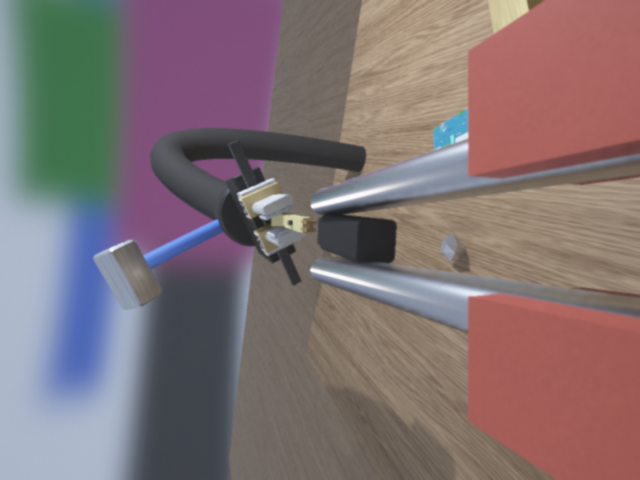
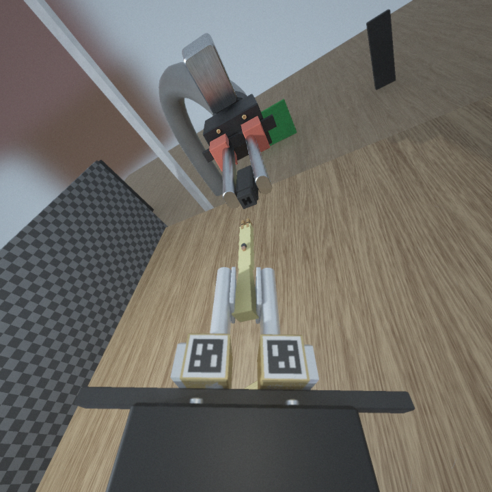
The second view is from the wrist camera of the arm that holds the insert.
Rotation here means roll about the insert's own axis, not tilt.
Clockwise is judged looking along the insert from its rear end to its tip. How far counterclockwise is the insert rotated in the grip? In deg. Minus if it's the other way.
25.8
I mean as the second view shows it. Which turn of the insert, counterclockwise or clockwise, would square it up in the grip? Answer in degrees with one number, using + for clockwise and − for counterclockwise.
25.8
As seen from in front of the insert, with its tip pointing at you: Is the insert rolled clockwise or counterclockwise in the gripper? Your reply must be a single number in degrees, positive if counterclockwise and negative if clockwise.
-25.8
